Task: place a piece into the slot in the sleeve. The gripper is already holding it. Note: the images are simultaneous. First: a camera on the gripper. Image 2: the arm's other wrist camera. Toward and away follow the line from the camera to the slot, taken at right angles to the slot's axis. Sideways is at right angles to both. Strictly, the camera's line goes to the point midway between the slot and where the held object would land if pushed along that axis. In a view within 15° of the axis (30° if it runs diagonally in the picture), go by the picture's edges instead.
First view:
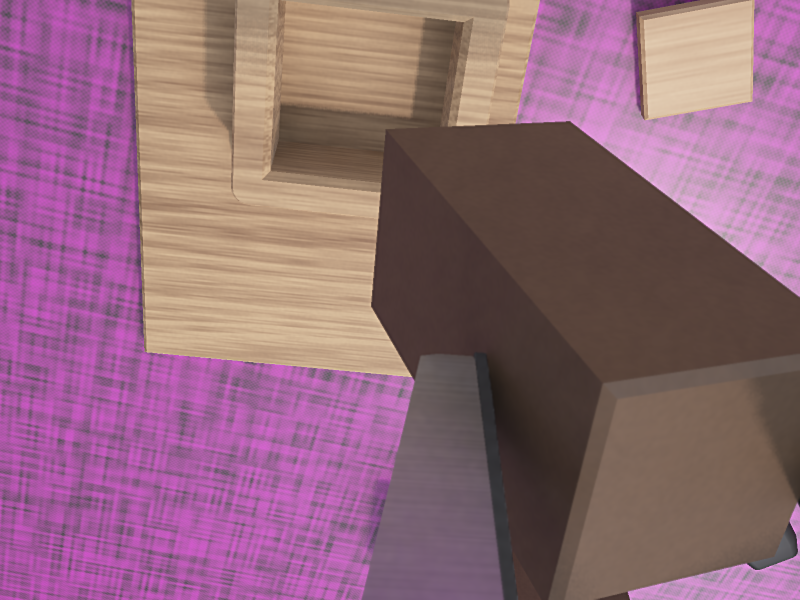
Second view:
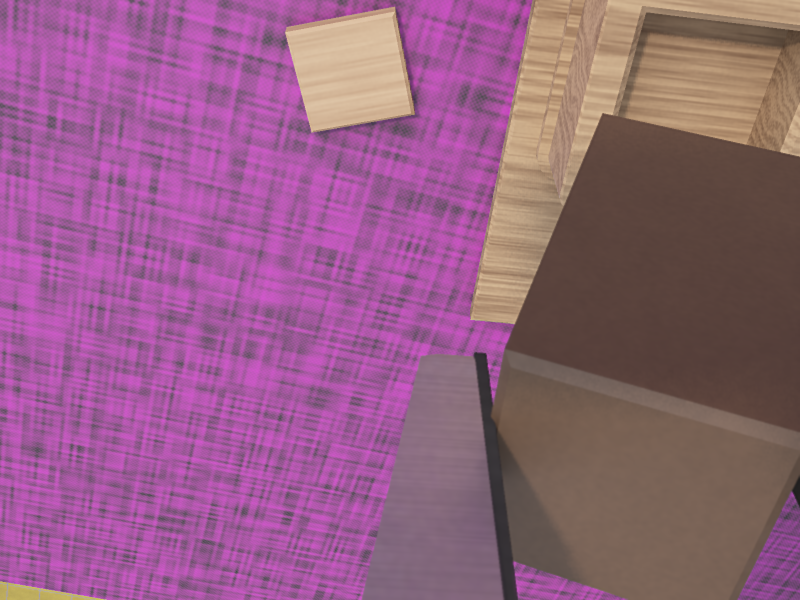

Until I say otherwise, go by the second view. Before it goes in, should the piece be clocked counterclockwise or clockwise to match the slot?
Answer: clockwise

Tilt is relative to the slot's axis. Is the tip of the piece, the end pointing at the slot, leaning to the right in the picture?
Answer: Yes

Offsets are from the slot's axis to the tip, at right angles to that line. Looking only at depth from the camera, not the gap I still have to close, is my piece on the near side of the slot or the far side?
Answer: It's on the near side.

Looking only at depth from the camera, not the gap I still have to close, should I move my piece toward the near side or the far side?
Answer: Toward the far side.

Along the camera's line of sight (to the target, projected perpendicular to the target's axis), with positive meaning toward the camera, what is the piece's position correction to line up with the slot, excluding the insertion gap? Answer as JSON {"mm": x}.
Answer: {"mm": -9.3}

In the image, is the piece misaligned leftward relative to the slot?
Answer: Yes

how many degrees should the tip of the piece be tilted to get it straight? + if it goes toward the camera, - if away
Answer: +11.7°

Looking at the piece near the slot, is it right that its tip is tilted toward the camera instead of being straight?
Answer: No

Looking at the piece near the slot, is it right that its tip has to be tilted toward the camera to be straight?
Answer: Yes
